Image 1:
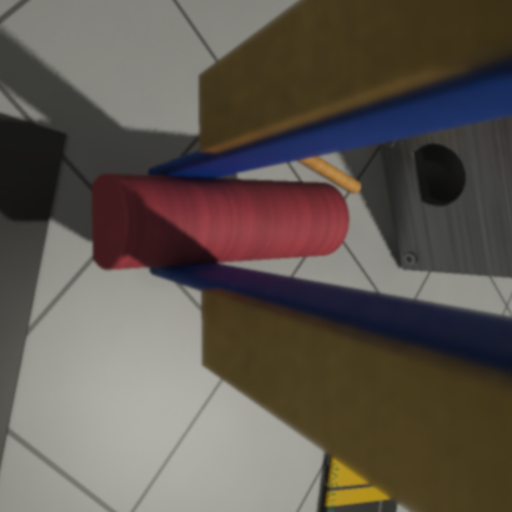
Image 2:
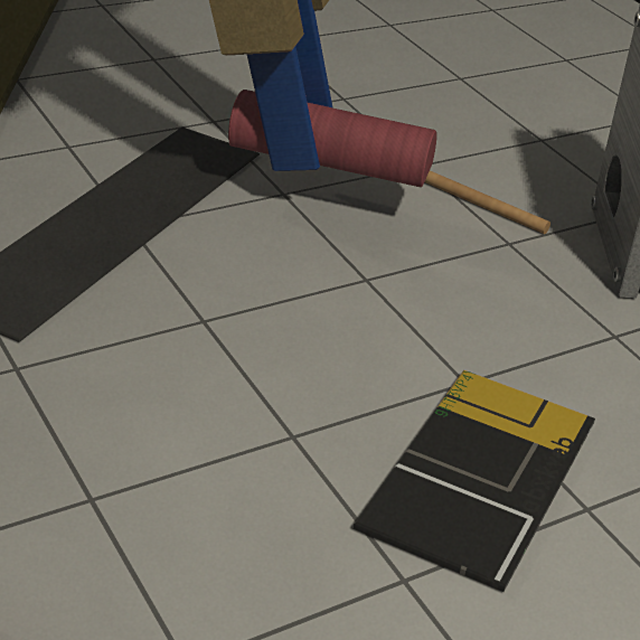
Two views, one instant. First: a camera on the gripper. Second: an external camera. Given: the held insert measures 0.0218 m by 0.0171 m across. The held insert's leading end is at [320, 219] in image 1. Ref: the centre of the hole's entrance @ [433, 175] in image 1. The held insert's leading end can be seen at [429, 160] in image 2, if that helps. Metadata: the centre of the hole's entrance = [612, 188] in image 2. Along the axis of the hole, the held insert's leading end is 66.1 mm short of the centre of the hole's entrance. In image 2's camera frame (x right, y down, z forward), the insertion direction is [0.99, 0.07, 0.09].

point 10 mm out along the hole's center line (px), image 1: [417, 181]
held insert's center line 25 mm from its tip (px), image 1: [256, 219]
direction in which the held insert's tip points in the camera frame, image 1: [0.83, -0.01, 0.56]
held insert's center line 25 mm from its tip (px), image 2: [361, 145]
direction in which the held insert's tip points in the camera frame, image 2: [0.97, 0.23, -0.12]
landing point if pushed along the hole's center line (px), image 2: [613, 175]
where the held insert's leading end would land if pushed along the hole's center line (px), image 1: [444, 169]
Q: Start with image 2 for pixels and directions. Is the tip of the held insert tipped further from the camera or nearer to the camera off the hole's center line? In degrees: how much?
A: nearer, 13.1°
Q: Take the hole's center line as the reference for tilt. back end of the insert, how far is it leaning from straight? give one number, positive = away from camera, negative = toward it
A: +13.1°
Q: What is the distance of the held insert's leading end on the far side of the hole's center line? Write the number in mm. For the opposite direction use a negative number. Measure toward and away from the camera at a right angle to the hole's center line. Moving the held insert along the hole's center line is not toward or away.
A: -0.4
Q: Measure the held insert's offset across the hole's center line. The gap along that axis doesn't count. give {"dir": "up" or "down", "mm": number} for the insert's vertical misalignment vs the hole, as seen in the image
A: {"dir": "up", "mm": 4.7}
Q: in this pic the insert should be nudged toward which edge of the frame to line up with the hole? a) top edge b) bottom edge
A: b
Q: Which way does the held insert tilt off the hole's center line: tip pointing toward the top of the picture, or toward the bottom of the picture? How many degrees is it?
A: down, 7.6°
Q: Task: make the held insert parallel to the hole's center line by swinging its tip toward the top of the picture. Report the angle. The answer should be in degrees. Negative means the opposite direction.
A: +7.6
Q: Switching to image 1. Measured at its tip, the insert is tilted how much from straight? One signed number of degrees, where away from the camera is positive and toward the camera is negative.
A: +4.7°
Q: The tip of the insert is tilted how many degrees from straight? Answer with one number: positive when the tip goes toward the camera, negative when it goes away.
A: -4.7°
